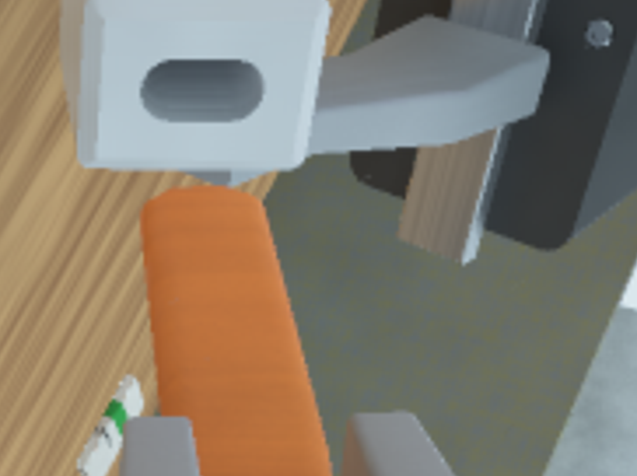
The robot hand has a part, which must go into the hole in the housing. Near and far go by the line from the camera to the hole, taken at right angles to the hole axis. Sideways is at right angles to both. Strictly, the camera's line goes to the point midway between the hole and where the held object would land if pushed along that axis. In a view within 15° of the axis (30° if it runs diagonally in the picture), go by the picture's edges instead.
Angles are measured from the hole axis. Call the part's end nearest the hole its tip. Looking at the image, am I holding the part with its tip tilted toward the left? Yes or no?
No

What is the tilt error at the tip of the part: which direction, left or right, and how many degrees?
Right, 4°
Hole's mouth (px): (202, 91)
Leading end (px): (198, 200)
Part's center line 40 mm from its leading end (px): (238, 417)
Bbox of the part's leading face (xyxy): [162, 185, 235, 215]
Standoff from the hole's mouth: 28 mm
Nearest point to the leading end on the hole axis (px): (240, 188)
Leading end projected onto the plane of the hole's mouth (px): (166, 101)
